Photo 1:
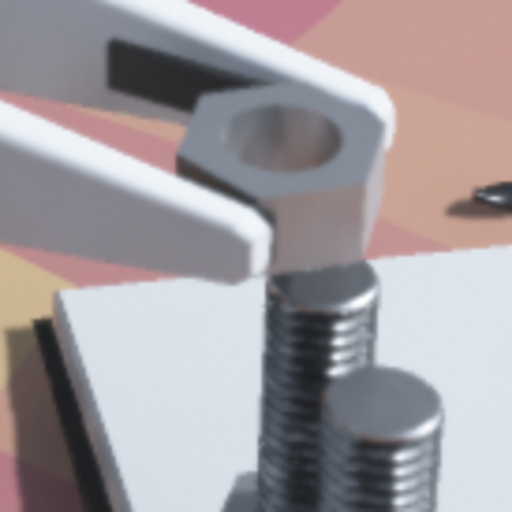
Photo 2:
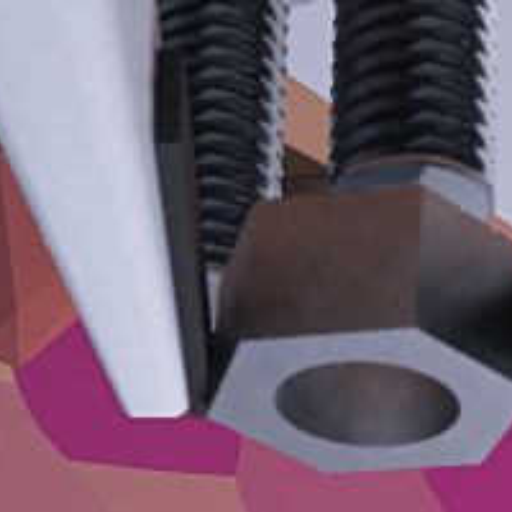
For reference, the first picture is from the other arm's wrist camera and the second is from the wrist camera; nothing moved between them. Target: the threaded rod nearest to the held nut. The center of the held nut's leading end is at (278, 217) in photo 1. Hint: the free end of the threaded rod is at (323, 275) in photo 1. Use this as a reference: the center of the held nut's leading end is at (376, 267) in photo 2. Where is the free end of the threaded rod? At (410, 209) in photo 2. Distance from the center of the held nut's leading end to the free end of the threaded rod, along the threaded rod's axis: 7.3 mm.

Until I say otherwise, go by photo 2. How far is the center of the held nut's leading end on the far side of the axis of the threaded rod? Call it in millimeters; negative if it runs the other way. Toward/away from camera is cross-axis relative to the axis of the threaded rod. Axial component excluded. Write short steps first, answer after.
Photo 2: leading end at (376, 267), threaded rod at (410, 209)
Photo 1: leading end at (278, 217), threaded rod at (323, 275)
Let g be the gap along the axis, d the offset away from photo 2's camera, and s the offset to the right in photo 2
s ≈ -2.3 mm
In photo 2 it looks 3.8 mm out along the axis: 0.84 g + 0.54 d = 3.8
In photo 1 it looks -4.9 mm across the axis (right is positive): 0.91 d + 0.41 s = -4.9
Solving: g = 7.3 mm, d = -4.3 mm
Answer: -4.3
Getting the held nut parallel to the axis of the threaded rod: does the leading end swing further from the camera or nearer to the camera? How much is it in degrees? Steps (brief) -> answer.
If it were straight, the held nut would be seen about 59° from end-on
It's seen about 60° from end-on
Its back end leans 60 - 59 = 1° further from the camera, so its leading end points nearer to the camera
Answer: Further, 1 degree
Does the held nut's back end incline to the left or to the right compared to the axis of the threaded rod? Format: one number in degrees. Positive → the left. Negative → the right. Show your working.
Leading end at (376, 267)
10 mm back along its center line: (367, 403)
If it were straight, that would be at (372, 402)
The difference has a component of 5.0 px to the left
At about 15.32 px/mm, that's 5.0 / 15.32 = 0.3 mm
Its back end leans asin(0.3 / 10) = 2° that way, so its leading end points to the right
Answer: 2
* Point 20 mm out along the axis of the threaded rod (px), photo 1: (331, 116)
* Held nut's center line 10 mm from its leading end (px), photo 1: (281, 139)
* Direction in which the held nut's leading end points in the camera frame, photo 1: [0.09, 0.85, 0.52]
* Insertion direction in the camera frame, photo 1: [0.08, 0.86, 0.50]
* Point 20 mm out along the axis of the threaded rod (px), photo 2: (404, 470)
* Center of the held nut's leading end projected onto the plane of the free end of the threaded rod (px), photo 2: (378, 173)
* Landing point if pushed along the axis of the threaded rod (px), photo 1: (275, 273)
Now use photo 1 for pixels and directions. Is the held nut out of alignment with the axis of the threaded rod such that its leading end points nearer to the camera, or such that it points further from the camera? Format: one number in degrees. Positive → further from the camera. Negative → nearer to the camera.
2
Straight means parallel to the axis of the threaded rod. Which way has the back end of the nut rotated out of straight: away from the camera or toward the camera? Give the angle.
Toward the camera, 2°
